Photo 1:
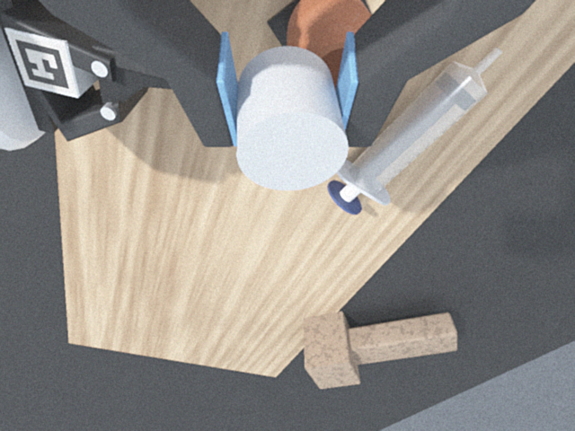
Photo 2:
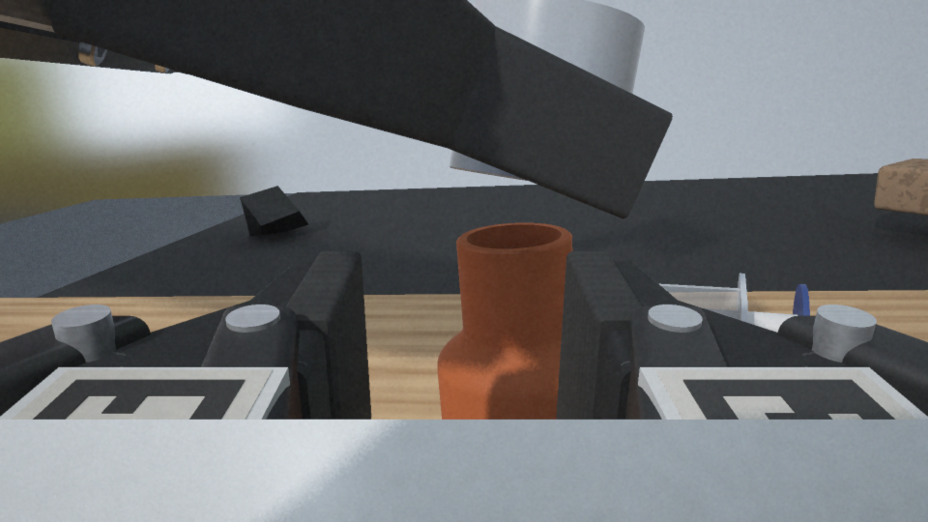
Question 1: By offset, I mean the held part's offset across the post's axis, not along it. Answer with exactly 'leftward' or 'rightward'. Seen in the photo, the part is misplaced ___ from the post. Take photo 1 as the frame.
leftward

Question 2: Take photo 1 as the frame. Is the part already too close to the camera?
Yes

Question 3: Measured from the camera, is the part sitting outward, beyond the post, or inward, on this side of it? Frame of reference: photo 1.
Inward

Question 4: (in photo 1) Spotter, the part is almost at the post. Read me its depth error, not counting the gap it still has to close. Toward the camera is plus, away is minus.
+5.7 mm

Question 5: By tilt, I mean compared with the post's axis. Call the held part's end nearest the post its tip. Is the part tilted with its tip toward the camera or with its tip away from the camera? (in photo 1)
It's tilted 15° with its tip toward the camera.

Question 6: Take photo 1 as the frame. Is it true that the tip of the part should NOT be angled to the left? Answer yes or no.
yes
